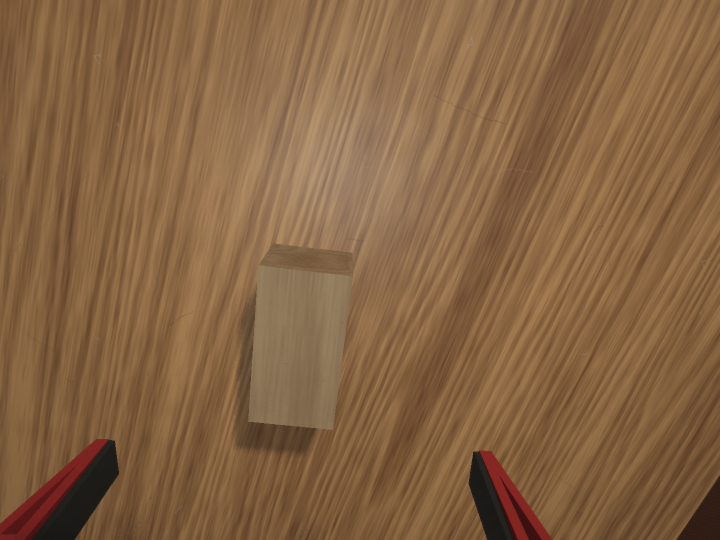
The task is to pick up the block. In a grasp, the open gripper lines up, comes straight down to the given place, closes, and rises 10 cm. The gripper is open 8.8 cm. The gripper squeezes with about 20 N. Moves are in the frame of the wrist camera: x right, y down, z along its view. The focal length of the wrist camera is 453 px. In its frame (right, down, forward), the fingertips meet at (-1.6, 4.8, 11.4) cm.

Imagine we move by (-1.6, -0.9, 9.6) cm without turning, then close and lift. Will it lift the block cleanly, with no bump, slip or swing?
No

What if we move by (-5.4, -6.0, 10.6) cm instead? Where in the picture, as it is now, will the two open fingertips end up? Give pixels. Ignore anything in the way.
(124, 241) and (307, 249)

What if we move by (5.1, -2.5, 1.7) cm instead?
(330, 344) and (632, 355)
